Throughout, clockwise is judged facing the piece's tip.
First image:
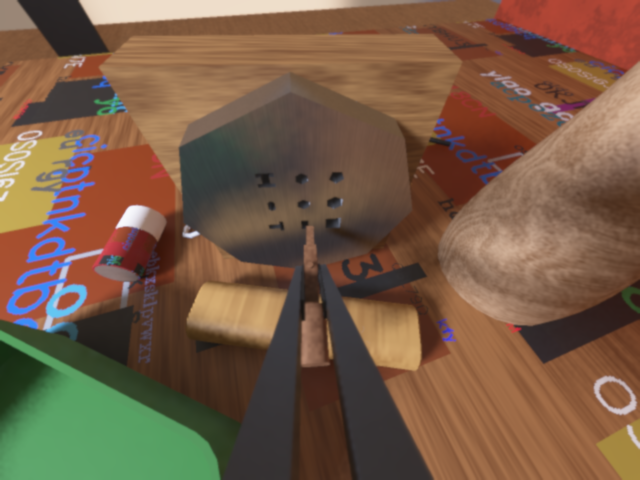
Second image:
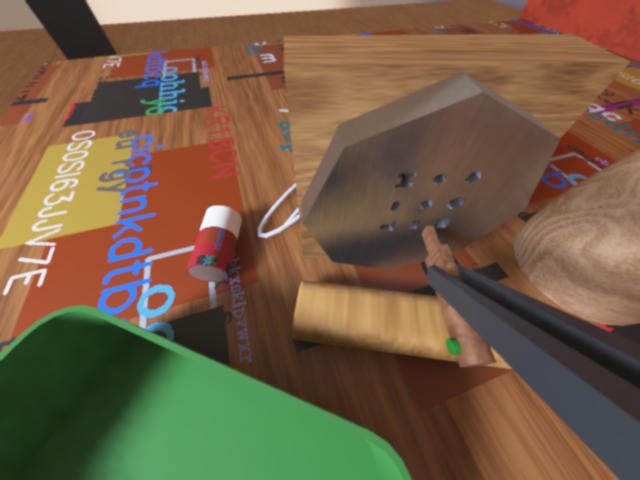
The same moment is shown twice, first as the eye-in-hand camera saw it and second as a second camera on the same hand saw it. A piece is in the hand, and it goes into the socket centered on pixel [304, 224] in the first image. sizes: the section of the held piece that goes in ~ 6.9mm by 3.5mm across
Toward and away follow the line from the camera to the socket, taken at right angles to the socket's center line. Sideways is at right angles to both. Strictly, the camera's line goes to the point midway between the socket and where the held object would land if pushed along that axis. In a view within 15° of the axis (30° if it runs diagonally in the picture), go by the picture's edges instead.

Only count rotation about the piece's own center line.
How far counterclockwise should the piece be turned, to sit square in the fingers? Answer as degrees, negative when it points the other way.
2
